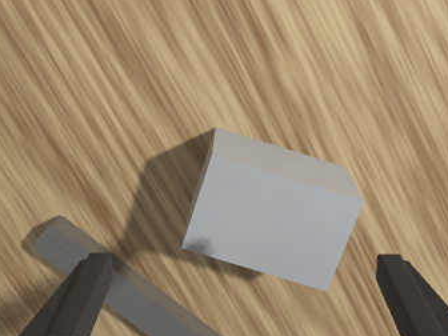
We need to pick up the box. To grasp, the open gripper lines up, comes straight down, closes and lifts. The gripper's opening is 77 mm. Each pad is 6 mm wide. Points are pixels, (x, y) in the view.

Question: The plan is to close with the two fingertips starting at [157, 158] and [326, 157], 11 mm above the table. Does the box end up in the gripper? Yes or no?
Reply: No
